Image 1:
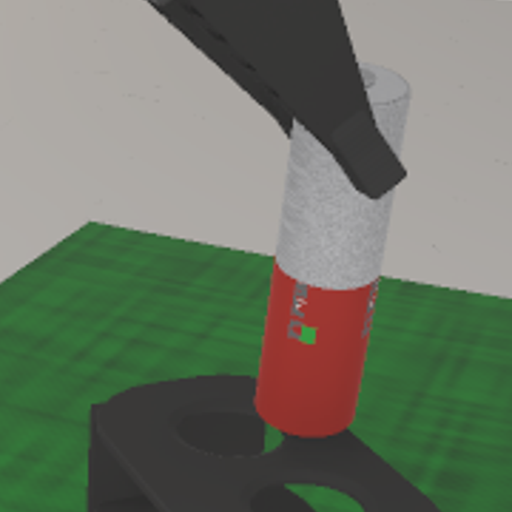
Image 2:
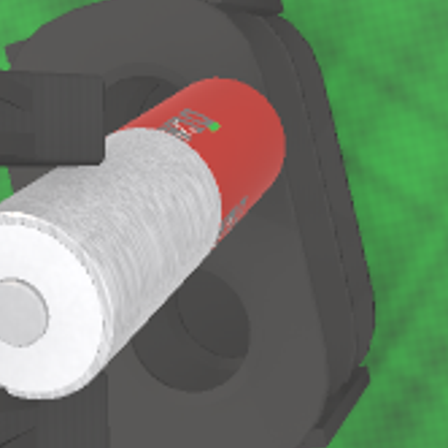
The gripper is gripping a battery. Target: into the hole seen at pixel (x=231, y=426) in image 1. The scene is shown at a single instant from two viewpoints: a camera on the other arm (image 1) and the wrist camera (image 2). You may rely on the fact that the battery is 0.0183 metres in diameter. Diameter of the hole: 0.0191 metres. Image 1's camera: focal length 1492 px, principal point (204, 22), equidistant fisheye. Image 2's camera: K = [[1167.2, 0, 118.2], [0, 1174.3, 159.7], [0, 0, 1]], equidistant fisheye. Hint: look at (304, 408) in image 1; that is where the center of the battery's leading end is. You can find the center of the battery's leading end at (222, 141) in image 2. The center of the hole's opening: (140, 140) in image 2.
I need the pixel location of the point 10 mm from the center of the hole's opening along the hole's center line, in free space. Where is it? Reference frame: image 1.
(234, 377)
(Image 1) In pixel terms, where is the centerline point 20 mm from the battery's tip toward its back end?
(319, 316)
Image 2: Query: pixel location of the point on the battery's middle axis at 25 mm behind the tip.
(164, 190)
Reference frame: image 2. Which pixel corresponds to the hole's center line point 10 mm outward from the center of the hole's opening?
(115, 145)
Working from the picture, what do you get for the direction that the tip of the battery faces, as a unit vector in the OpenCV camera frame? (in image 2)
[0.36, -0.25, 0.90]
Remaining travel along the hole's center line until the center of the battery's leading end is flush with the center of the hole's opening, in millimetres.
3.1 mm
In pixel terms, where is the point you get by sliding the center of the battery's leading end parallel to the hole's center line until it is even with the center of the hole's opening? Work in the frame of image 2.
(228, 140)
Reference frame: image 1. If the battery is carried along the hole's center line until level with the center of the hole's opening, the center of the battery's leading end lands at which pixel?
(303, 423)
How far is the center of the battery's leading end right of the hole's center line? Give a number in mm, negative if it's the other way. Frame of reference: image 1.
+12.9
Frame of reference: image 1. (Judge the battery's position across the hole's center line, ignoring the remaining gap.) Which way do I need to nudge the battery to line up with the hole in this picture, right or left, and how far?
Left, 12.9 mm
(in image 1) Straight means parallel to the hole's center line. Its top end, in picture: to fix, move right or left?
left
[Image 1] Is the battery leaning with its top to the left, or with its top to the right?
Top to the right
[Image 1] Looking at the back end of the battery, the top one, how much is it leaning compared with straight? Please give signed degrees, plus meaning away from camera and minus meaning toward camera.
-9°
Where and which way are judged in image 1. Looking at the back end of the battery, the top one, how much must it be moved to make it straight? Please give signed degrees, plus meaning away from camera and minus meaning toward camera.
+9°
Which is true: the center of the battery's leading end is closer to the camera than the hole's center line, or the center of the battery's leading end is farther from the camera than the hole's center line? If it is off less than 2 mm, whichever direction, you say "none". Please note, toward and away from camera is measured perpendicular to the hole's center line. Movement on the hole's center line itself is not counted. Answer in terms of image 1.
Farther
